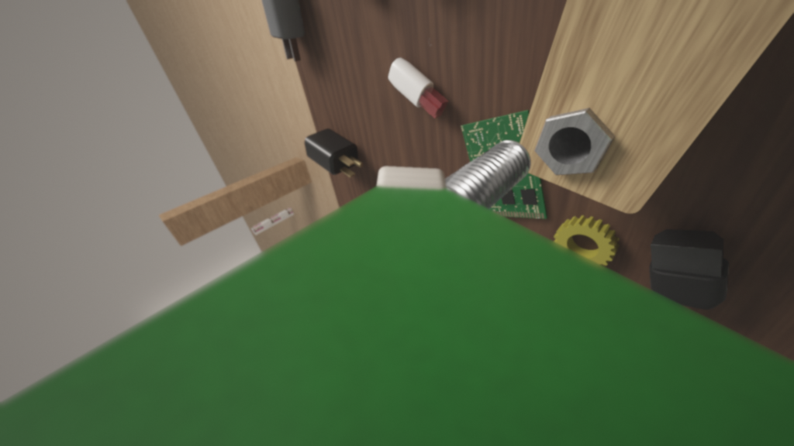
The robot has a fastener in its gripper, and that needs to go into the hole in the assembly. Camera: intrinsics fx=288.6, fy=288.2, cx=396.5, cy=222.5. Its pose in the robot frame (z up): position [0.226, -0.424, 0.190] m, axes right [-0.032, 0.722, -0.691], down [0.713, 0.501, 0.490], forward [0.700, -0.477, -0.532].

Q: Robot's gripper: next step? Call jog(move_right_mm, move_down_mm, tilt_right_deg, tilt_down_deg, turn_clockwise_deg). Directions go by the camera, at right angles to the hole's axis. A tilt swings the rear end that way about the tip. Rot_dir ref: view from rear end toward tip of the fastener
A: jog(6.3, 5.3, 0, 0, 0)
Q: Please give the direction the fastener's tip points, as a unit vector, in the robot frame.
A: [0.00, 0.00, -1.00]
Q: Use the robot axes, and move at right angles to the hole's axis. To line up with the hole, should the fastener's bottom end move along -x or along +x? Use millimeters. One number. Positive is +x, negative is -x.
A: 5.0
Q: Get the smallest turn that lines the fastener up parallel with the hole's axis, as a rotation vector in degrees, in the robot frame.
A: [0, 0, 0]
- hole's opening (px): (568,146)
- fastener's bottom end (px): (510,160)
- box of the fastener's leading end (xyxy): [491, 140, 531, 180]
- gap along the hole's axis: 31.2 mm
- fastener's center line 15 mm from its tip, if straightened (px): (481,183)
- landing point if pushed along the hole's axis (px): (555,125)
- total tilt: 0°
